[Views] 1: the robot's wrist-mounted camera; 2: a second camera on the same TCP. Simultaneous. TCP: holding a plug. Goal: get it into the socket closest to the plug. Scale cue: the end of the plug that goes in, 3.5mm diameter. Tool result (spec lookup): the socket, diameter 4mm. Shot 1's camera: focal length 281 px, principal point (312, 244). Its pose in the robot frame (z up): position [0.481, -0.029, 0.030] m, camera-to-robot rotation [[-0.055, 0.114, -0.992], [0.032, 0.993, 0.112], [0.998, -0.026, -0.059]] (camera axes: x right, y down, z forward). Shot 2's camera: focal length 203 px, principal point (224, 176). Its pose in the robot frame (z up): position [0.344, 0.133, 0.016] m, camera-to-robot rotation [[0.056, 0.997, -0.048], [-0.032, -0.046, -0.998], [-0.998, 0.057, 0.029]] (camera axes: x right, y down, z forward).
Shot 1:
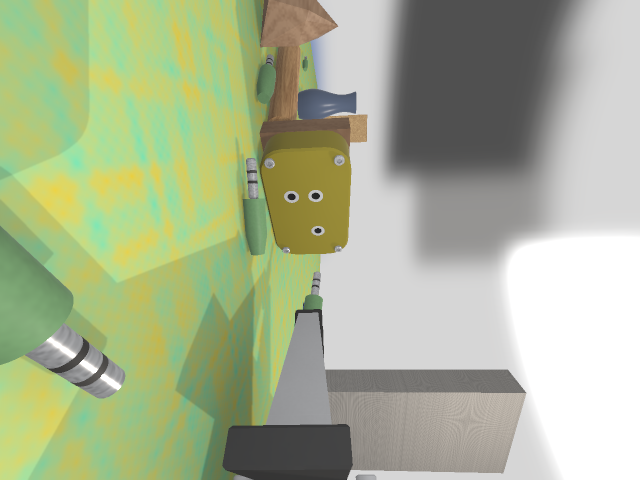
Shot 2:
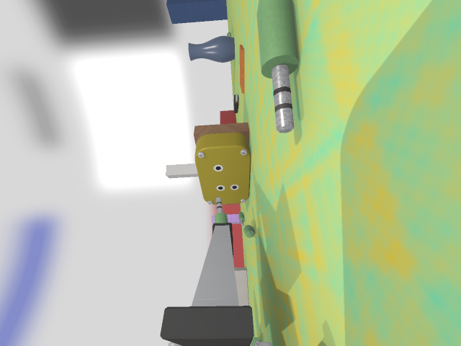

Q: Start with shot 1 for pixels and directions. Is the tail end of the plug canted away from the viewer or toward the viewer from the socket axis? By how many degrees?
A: Away, 1.4°
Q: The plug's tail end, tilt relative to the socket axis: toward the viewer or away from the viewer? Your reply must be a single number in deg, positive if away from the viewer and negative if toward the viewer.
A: 1.4
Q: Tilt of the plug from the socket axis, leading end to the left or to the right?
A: Right
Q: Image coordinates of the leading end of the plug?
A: (317, 273)
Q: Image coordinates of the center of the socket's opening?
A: (317, 230)
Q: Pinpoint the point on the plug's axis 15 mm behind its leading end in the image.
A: (313, 301)
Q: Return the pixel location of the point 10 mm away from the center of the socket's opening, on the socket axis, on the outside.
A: (317, 244)
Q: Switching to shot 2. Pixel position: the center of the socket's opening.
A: (218, 168)
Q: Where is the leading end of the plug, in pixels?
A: (218, 198)
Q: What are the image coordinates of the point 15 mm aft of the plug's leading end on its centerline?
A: (220, 217)
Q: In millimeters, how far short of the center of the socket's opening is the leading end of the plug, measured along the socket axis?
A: 28.3 mm
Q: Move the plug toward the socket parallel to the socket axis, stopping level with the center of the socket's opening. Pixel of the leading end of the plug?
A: (218, 168)
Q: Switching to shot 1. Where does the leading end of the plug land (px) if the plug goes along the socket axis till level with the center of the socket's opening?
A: (317, 230)
